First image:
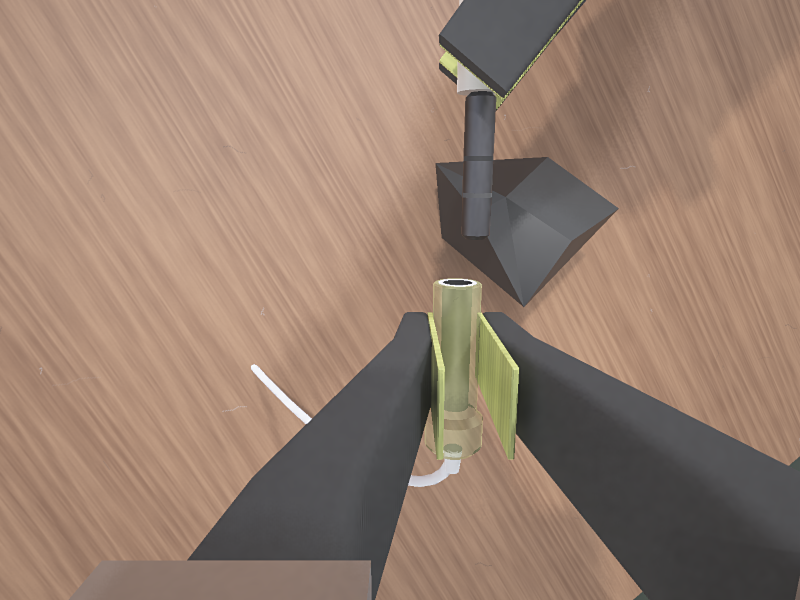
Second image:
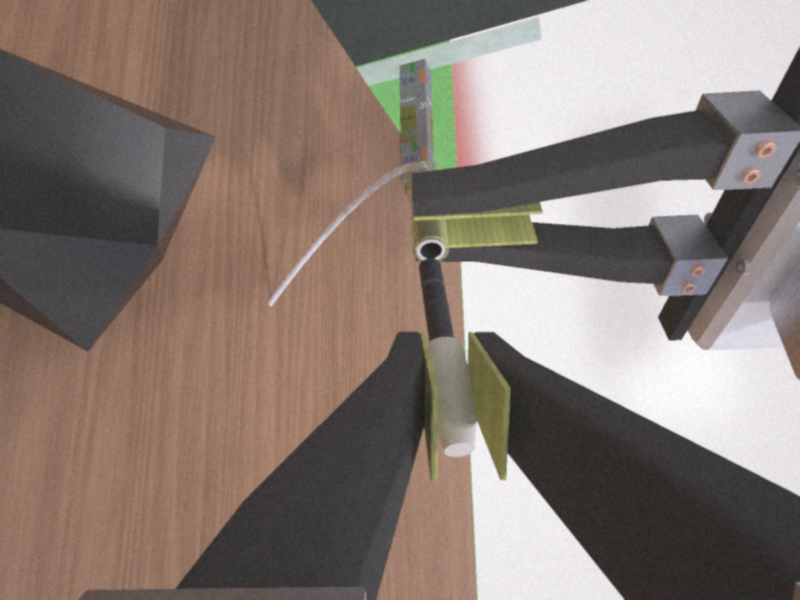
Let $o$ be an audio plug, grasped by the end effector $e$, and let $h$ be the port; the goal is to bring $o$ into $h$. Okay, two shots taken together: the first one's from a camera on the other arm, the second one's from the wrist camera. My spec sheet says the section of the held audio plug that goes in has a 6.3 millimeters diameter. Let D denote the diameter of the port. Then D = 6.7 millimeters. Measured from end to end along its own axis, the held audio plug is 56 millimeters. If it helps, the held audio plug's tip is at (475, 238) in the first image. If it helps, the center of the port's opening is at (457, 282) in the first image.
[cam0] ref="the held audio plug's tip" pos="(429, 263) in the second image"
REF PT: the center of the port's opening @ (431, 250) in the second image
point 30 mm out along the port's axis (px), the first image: (461, 142)
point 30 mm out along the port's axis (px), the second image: (439, 327)
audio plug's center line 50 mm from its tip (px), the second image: (455, 425)
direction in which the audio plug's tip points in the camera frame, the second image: [-0.08, -0.74, 0.67]
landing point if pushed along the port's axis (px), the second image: (427, 241)
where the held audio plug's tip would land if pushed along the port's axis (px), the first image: (473, 281)

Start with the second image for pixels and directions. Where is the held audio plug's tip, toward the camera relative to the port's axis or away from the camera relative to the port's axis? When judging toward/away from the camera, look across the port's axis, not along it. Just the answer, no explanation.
toward

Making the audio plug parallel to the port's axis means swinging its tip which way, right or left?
right

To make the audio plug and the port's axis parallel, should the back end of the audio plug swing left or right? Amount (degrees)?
left, 2°

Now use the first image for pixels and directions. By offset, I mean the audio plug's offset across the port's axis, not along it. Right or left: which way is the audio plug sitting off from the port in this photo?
right
